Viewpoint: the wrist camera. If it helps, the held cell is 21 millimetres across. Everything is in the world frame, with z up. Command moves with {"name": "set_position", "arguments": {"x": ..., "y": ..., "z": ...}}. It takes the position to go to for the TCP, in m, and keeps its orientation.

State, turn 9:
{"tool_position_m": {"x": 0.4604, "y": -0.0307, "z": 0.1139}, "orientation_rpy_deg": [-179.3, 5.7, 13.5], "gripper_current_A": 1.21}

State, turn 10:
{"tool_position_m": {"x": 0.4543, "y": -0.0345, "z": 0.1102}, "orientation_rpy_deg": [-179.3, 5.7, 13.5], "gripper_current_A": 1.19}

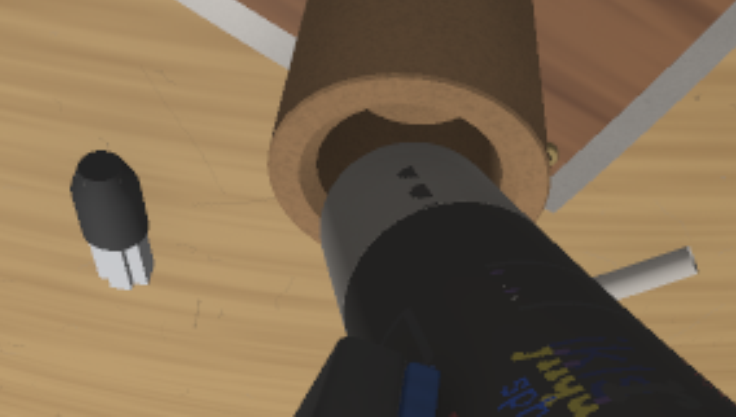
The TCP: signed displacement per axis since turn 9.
{"x": -0.0061, "y": -0.0038, "z": -0.0037}
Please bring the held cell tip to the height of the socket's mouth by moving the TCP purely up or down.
{"name": "set_position", "arguments": {"x": 0.4543, "y": -0.0345, "z": 0.1037}}
